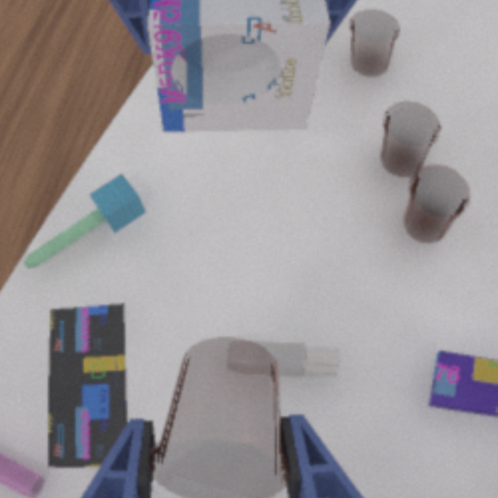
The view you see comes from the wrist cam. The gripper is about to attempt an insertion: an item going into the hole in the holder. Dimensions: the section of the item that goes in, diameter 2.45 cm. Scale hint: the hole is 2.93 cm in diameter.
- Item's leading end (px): [230, 370]
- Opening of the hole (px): [226, 72]
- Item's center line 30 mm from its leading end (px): [218, 471]
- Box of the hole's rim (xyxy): [171, 34, 280, 104]
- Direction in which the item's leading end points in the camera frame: [0.10, -0.49, 0.87]
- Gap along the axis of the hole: 72.9 mm
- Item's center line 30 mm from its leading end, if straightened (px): [234, 488]
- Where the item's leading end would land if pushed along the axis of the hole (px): [221, 128]
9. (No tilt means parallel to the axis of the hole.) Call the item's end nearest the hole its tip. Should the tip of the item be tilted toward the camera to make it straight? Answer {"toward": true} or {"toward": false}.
{"toward": true}
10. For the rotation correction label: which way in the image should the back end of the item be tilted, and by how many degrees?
Right, 6°
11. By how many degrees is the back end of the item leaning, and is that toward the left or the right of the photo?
6°, toward the left.
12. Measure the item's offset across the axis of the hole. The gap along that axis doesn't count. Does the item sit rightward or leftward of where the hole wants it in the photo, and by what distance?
Leftward, 2.2 mm
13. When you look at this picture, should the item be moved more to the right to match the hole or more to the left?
right
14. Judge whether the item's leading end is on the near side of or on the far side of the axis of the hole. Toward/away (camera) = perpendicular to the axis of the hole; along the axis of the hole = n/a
Far side
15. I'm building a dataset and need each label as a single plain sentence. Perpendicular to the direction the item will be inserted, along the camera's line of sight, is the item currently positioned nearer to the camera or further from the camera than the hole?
It is positioned further from the camera.
